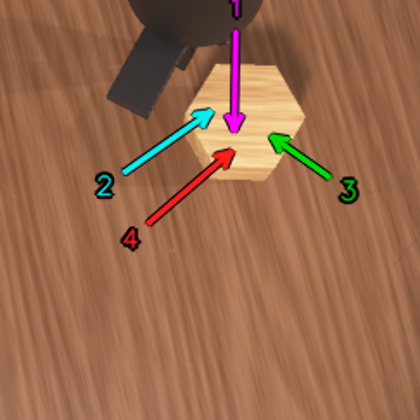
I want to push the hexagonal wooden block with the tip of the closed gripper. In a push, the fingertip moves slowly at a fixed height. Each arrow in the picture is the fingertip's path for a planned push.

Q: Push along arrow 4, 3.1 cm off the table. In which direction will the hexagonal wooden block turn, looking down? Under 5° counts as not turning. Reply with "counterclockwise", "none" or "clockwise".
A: counterclockwise
